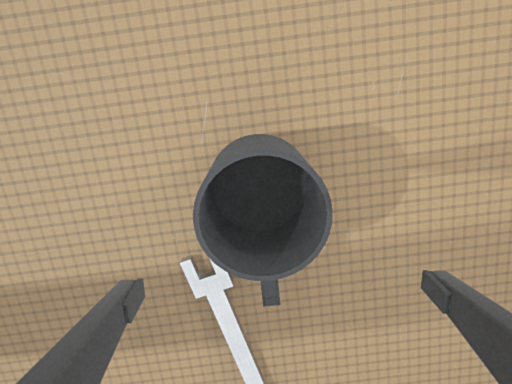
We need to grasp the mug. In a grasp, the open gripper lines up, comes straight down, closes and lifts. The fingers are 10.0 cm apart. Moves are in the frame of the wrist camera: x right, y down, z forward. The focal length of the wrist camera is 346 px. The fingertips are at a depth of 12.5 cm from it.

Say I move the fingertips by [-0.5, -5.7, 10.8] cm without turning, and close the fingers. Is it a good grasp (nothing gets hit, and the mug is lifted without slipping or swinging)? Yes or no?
No

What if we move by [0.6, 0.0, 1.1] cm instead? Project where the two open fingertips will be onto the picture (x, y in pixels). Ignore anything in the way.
[167, 279] and [422, 272]

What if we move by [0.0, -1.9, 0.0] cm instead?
[144, 233] and [420, 225]
